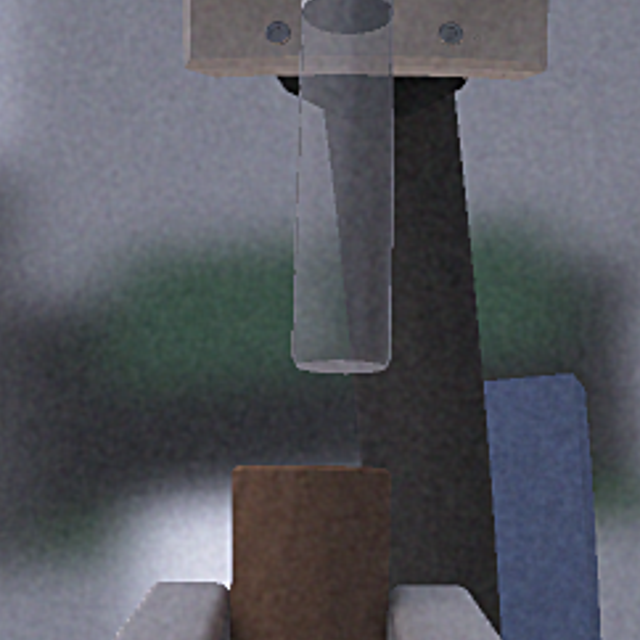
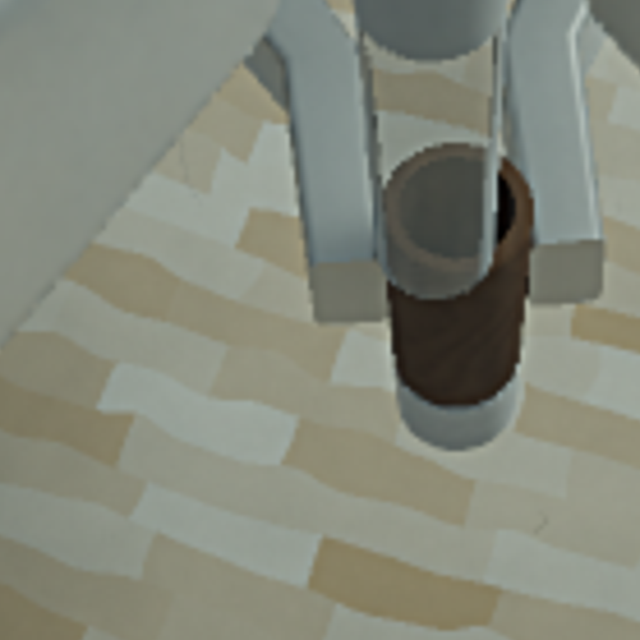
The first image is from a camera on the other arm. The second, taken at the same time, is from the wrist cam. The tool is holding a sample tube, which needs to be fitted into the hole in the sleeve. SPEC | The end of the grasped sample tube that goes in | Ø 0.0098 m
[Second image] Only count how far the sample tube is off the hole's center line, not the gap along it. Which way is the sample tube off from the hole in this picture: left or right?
left

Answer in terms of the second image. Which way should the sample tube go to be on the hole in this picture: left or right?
right

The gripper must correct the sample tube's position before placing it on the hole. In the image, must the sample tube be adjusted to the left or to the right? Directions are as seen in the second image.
To the right

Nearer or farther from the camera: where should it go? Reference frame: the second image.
farther

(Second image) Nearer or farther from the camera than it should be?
nearer
